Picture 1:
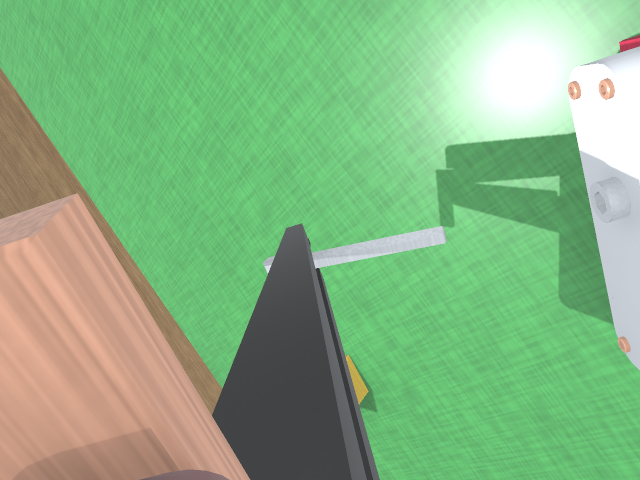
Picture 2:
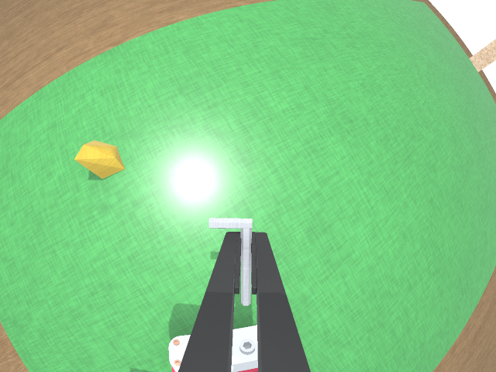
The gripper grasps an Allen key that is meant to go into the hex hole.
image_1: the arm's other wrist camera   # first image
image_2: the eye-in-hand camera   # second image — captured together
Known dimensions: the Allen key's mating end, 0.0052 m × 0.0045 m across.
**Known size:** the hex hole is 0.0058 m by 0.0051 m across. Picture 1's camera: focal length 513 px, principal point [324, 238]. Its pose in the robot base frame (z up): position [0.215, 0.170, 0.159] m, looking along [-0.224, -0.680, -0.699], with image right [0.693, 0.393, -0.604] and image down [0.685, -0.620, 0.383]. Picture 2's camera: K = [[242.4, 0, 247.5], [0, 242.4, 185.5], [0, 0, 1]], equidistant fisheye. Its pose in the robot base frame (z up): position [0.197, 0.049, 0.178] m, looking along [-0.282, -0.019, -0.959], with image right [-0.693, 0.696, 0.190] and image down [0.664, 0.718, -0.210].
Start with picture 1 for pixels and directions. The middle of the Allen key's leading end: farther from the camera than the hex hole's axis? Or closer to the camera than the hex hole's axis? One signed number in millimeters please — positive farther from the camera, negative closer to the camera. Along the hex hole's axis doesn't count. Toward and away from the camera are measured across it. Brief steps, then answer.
Picture 1: tip at [444, 234], hex hole at [600, 202]
Picture 2: tip at [245, 303], hex hole at [247, 345]
Let g be the gap along the axis, d the offset away from picture 1's camera, and s the offset downward in picture 1
s ≈ -3.5 mm
In picture 1 it looks 36.1 mm out along the axis: 0.93 g + 0.37 d + 0.01 s = 36.1
In picture 2 it looks 23.8 mm out along the axis: 0.45 g + 0.75 d - 0.48 s = 23.8
Solving: g = 35.6 mm, d = 8.1 mm
So: 8.1

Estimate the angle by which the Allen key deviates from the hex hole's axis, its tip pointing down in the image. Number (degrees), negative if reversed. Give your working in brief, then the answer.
Tip at [444, 234]
50 mm back along its center line: [270, 269]
If it were straight, that would be at [264, 288]
The difference has a component of 17.5 px up in the image
At about 3.58 px/mm, that's 17.5 / 3.58 = 4.9 mm
Its rear end leans asin(4.9 / 50) = 6° that way, so its tip points down in the image
So: 6

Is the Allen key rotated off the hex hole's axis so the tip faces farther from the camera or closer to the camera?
closer

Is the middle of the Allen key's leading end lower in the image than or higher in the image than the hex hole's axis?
higher
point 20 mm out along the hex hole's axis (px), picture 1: [516, 227]
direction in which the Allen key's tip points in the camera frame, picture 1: [0.94, -0.20, -0.29]
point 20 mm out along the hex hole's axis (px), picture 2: [247, 330]
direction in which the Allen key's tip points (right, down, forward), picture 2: [-0.01, 0.97, 0.25]
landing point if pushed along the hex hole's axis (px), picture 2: [245, 334]
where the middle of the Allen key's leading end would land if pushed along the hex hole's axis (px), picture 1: [582, 193]

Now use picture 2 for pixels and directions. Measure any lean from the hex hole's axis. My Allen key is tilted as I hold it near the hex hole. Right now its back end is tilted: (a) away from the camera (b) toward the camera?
a

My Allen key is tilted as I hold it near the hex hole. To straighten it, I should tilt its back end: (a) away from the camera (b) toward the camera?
b
